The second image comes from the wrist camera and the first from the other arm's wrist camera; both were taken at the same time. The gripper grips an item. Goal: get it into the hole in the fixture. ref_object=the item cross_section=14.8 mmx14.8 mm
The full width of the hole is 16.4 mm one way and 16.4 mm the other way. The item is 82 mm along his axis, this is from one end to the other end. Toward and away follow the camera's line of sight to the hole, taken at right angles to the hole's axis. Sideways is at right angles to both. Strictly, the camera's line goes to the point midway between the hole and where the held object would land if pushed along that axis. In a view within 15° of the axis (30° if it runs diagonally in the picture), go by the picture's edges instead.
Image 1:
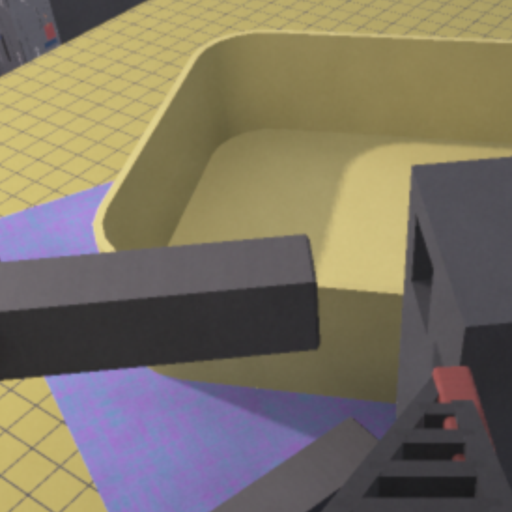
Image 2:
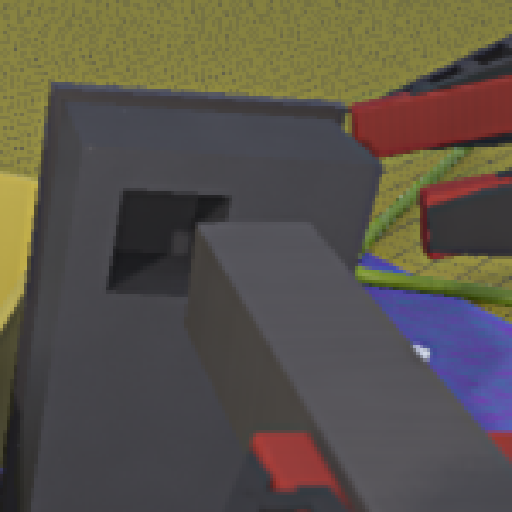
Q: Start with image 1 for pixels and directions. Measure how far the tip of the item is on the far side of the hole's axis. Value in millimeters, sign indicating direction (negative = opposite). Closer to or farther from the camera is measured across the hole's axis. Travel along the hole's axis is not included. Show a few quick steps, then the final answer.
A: Image 1: tip at (315, 291), hole at (421, 275)
Image 2: tip at (243, 273), hole at (167, 245)
Let g be the gap along the axis, d the offset away from image 1's camera, and s the offset downward in image 1
s ≈ 1.1 mm
In image 1 it looks 19.1 mm out along the axis: 0.98 g + 0.19 d = 19.1
In image 2 it looks 7.2 mm across the axis (right is positive): -1.0 d + 0.1 s = 7.2
Solving: g = 20.9 mm, d = -7.1 mm
Answer: -7.1
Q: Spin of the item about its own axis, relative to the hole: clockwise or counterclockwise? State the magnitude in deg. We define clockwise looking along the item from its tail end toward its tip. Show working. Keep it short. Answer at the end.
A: Across its tip, its midline runs from (313, 260) to (316, 321)
Matched to the hole, that would run from (313, 261) to (316, 319)
So it's rolled about 5° counterclockwise
Answer: Counterclockwise, 5 degrees
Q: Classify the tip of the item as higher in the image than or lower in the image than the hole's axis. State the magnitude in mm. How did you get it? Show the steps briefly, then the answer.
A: Tip at (315, 291), hole at (421, 275)
Gap along the axis ≈ 20.8 mm
Pushed straight in, it lands at (429, 280)
Its miss has a component of 5.9 px down in the image
Scale that way ≈ 5.46 px/mm
Offset = 5.9 / 5.46 = 1.1 mm
Answer: Lower, 1.1 mm
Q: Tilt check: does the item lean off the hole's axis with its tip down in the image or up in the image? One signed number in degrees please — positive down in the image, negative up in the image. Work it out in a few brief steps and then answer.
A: Tip at (315, 291)
50 mm back along its center line: (34, 318)
If it were straight, that would be at (34, 318)
The difference has a component of 0.0 px up in the image
At about 5.72 px/mm, that's 0.0 / 5.72 = 0.0 mm
Its tail end leans asin(0.0 / 50) = 0° that way
Answer: 0
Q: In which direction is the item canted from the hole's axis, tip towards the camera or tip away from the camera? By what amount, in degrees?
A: 0 degrees
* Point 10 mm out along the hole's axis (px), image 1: (369, 280)
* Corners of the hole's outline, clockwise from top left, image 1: (416, 213), (433, 268), (426, 336), (411, 281)
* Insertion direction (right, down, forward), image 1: [0.99, -0.10, 0.04]
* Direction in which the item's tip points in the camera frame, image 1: [0.99, -0.10, 0.04]
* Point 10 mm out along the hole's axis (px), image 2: (179, 268)
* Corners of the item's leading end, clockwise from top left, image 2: (199, 226), (301, 225), (286, 318), (188, 319)
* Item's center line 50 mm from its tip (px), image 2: (356, 451)
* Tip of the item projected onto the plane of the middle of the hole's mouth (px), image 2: (212, 223)
